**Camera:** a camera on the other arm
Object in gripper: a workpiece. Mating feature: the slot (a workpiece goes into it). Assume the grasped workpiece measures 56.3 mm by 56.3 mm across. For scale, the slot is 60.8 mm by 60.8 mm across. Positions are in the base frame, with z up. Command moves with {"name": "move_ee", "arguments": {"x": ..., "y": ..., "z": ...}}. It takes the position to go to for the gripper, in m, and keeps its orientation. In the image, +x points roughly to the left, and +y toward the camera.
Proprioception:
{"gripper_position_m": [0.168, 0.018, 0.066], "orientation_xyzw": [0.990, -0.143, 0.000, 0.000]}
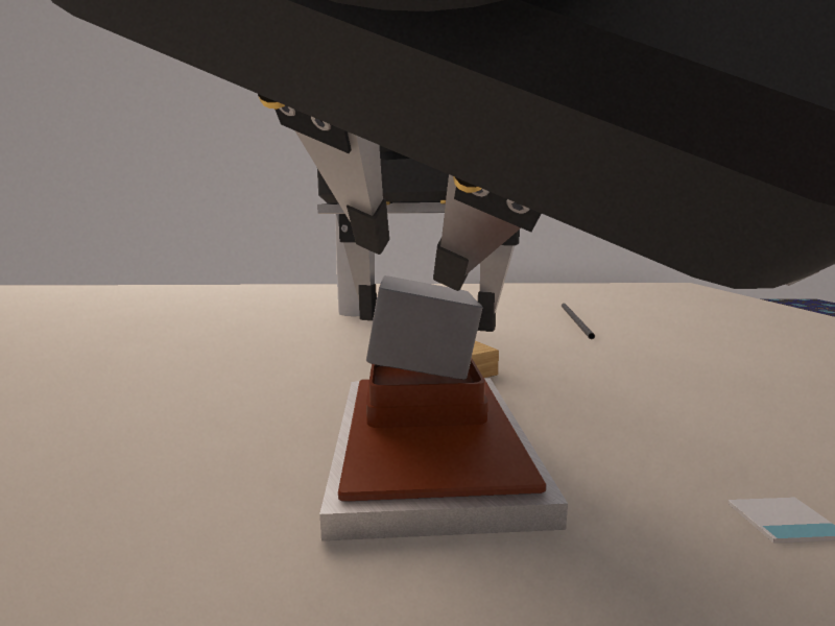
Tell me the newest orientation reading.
[0.990, -0.143, 0.000, 0.000]

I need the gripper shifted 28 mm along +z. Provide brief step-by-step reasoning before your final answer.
Now at [0.168, 0.018, 0.066]
Move by [0.000, 0.000, 0.028]
x: 0.168 + 0.000 = 0.168
y: 0.018 + 0.000 = 0.018
z: 0.066 + 0.028 = 0.094
Final answer: {"name": "move_ee", "arguments": {"x": 0.168, "y": 0.018, "z": 0.094}}
